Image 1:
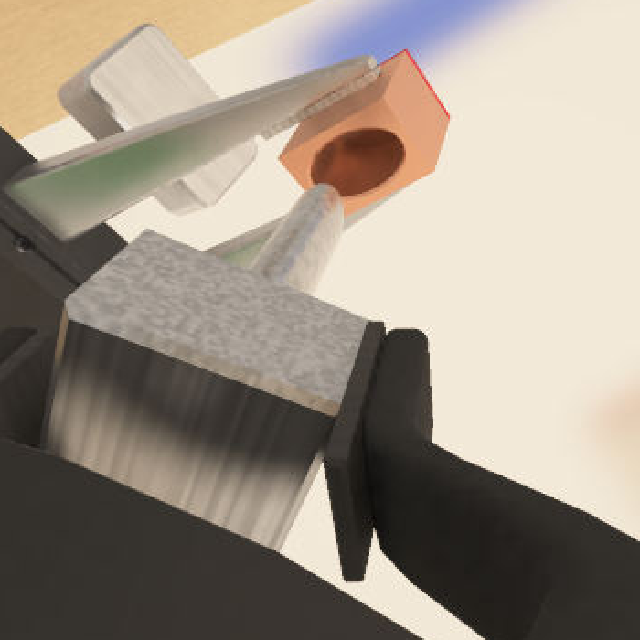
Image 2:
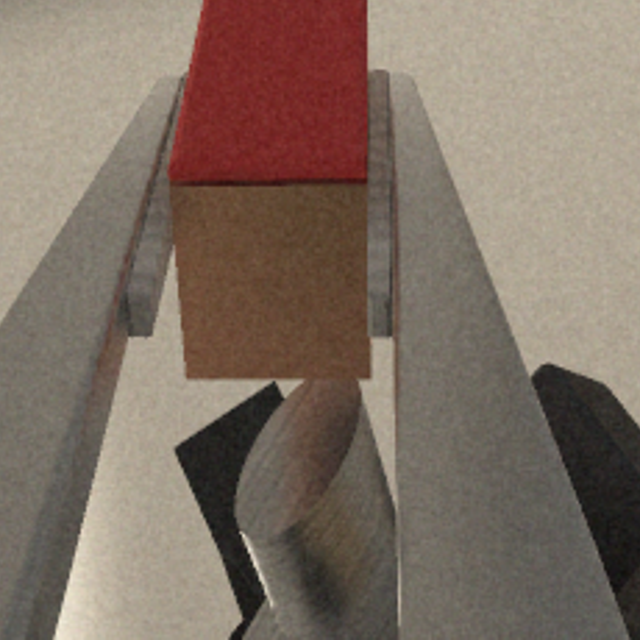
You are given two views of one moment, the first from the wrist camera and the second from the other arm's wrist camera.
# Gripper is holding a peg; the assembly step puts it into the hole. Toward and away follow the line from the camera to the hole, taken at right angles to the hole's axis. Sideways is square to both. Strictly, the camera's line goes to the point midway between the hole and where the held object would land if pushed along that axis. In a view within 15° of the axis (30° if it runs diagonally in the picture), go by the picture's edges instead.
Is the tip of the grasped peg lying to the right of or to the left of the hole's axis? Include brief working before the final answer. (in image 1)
Leading end at [312, 232], hole at [355, 165]
Gap along the axis ≈ 22.2 mm
Pushed straight in, it lands at [344, 168]
Its miss has a component of 9.0 px to the left
Scale that way ≈ 5.25 px/mm
Offset = 9.0 / 5.25 = 1.7 mm
=> left
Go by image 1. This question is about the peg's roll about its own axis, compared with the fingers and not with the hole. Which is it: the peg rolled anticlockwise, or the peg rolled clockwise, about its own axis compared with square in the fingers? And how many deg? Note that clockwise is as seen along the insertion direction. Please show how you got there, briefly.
Across its leading end, its midline runs from [286, 220] to [338, 243]
Square in the fingers, that would run from [285, 232] to [339, 232]
So it's rolled about 26° clockwise
=> clockwise, 26°
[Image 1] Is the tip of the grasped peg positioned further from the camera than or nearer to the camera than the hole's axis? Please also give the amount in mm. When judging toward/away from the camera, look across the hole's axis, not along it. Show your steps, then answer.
Image 1: leading end at [312, 232], hole at [355, 165]
Image 2: leading end at [299, 448], hole at [287, 265]
Let g be the gap along the axis, d the offset away from image 1's camera, and s the offset to the right in image 1
s ≈ -1.7 mm
In image 1 it looks 13.9 mm out along the axis: 0.55 g + 0.83 d + 0.01 s = 13.9
In image 2 it looks 0.3 mm across the axis (right is positive): -0.58 d - 0.82 s = 0.3
Solving: g = 22.5 mm, d = 1.9 mm
=> further, 1.9 mm
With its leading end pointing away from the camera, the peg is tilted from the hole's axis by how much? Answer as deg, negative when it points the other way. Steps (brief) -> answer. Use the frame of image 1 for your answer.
Leading end at [312, 232]
50 mm back along its center line: [213, 399]
If it were straight, that would be at [199, 462]
The difference has a component of 54.3 px nearer to the camera
At about 4.67 px/mm, that's 54.3 / 4.67 = 11.6 mm
Its rear end leans asin(11.6 / 50) = 13° that way, so its leading end points further from the camera
=> +13
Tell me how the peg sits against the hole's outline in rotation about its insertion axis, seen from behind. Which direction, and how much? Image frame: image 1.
Counterclockwise, 34 degrees
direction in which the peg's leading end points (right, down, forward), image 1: [0.00, -0.53, 0.85]
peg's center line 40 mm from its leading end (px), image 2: [361, 627]
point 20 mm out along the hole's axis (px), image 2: [295, 411]
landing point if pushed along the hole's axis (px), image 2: [291, 285]
